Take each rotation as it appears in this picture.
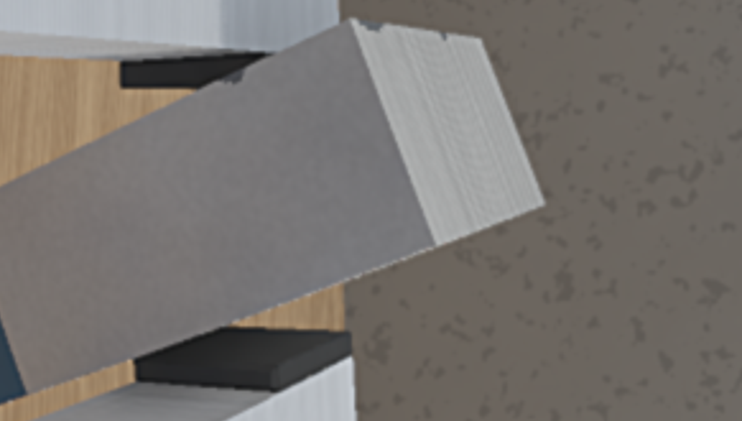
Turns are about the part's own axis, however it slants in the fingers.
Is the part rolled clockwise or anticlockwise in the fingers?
Anticlockwise
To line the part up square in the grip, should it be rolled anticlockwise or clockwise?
Clockwise
